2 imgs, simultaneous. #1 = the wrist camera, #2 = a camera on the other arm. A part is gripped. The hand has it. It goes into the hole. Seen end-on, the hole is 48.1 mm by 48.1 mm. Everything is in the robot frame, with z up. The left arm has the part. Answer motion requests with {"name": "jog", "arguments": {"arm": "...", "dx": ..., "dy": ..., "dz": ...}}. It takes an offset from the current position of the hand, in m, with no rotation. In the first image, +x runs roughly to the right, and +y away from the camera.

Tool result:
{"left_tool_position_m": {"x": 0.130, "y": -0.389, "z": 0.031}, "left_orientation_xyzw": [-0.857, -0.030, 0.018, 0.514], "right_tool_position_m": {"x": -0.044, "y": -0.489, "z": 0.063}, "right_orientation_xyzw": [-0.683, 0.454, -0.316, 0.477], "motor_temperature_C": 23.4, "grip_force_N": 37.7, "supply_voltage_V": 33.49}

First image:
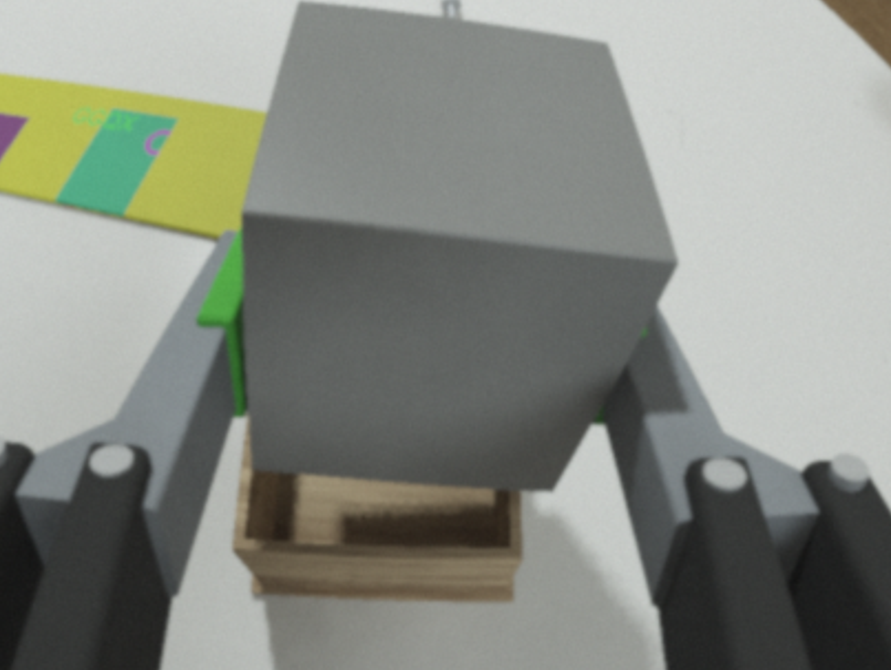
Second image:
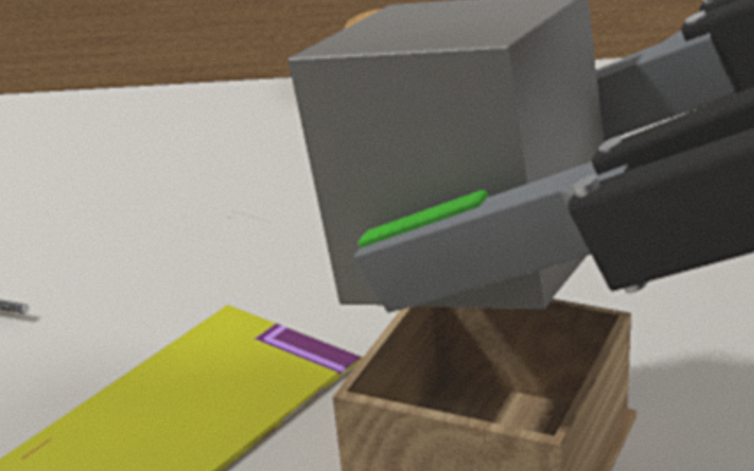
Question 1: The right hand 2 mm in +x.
{"name": "jog", "arguments": {"arm": "right", "dx": 0.002, "dy": 0.000, "dz": 0.000}}
